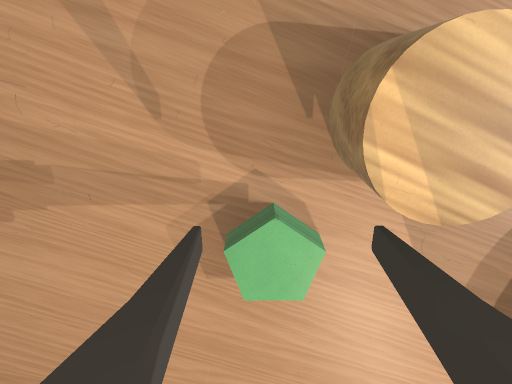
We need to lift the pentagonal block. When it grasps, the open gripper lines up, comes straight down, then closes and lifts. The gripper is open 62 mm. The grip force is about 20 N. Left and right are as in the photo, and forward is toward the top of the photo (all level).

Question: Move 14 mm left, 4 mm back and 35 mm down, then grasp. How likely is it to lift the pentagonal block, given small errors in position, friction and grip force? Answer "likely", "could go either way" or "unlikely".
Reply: unlikely
